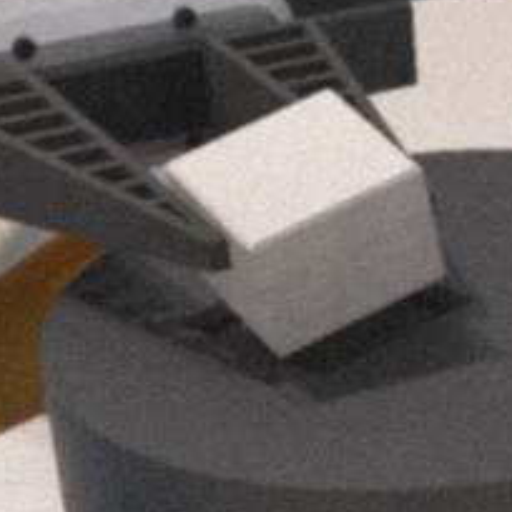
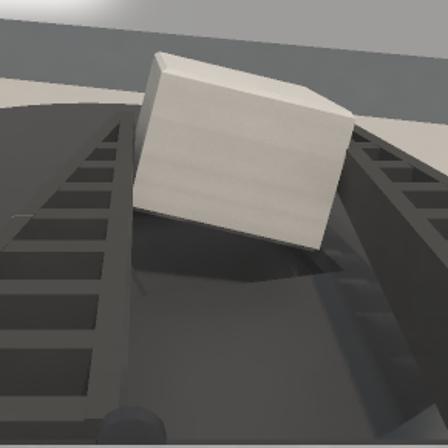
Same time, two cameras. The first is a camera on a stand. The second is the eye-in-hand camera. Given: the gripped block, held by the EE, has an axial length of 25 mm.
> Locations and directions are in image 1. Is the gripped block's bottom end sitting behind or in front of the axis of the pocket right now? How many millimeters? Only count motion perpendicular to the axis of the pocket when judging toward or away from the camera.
behind, 0.8 mm

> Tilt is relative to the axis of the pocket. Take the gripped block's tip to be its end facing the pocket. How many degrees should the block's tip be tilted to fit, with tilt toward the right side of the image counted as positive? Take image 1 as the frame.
-6°

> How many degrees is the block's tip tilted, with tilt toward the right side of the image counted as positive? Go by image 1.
6°

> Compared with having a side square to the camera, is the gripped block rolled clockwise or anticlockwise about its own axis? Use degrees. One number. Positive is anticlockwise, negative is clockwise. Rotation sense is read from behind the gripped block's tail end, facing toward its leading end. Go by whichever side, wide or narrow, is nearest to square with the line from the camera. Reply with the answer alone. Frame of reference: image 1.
20

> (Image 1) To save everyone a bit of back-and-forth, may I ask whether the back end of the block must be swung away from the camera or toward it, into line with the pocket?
Away

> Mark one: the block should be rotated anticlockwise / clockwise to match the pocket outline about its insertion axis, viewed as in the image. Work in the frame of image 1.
anticlockwise
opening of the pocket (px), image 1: (327, 310)
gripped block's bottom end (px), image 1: (319, 275)
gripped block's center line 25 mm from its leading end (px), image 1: (291, 165)
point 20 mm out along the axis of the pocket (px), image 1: (316, 209)
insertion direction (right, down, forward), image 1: [0.04, 0.91, 0.42]
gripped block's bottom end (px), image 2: (211, 203)
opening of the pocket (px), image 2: (207, 231)
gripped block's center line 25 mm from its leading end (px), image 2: (244, 79)
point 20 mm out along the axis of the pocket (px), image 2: (215, 137)
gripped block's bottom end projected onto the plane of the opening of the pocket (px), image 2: (209, 233)
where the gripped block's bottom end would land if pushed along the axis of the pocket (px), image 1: (323, 308)
